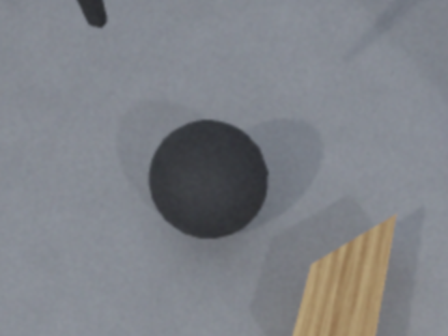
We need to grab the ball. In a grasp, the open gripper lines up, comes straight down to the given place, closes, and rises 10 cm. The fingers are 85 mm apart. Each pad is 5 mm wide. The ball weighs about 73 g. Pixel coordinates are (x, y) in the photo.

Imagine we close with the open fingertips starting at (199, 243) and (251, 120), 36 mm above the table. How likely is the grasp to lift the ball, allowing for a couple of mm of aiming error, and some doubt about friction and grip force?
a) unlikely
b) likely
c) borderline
b
